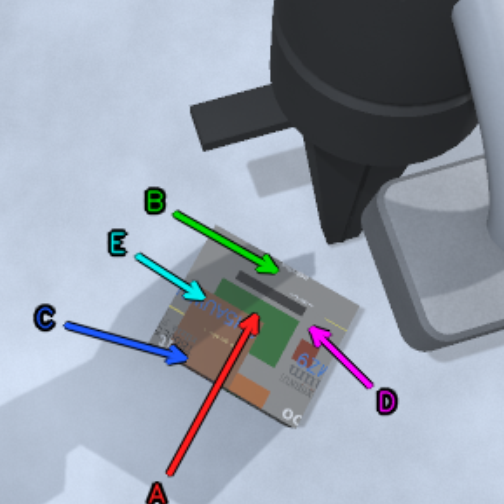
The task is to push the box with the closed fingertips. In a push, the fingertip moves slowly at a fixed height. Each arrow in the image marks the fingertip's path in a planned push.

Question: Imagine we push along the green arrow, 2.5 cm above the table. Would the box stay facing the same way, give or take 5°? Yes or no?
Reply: No
